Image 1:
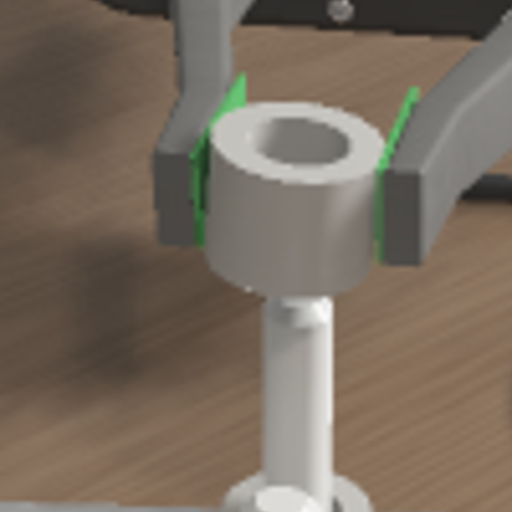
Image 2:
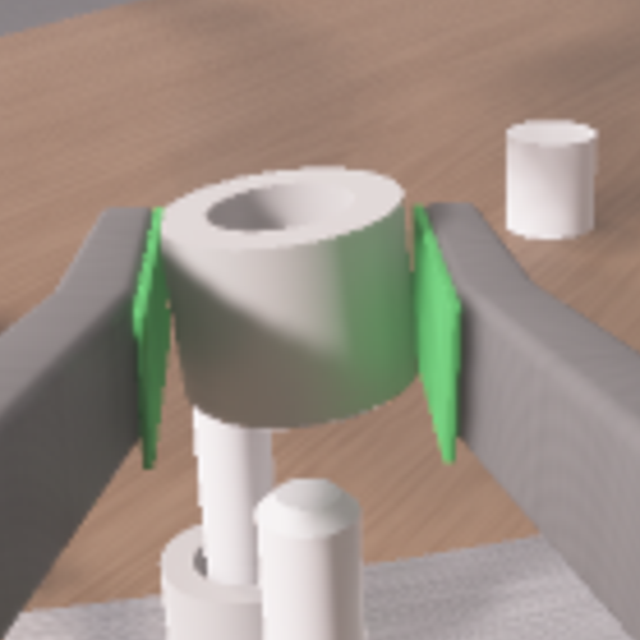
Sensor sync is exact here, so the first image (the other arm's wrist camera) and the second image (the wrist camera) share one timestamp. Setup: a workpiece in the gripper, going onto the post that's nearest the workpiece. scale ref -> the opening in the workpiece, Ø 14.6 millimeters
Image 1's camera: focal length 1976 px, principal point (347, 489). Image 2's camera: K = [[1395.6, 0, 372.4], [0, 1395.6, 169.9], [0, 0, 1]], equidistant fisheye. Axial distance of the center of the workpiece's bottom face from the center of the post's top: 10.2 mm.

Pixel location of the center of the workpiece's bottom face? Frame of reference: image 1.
(288, 256)

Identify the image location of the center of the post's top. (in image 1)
(298, 296)

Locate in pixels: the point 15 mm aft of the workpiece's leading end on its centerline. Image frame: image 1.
(297, 162)

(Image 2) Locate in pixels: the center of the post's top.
(307, 493)

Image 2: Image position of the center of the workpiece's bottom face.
(302, 375)

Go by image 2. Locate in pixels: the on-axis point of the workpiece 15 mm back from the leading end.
(283, 237)

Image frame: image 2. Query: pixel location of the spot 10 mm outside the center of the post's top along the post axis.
(303, 404)

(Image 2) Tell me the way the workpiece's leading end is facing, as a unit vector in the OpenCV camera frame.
[0.11, 0.95, 0.28]

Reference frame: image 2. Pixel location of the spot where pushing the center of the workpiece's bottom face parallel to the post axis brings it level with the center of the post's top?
(306, 463)

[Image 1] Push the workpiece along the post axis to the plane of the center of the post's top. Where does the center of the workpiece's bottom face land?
(287, 318)

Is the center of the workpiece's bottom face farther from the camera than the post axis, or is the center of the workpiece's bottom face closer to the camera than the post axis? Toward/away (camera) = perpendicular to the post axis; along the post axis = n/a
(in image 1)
Closer

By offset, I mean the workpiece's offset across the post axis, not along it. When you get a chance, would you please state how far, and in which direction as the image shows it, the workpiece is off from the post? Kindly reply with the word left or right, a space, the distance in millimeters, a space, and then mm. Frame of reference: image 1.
left 1.5 mm

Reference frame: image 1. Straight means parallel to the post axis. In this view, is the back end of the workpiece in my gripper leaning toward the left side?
No

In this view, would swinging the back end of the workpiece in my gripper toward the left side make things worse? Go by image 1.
No

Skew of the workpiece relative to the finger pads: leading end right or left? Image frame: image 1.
Left

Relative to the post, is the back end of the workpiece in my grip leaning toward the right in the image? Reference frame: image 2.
No
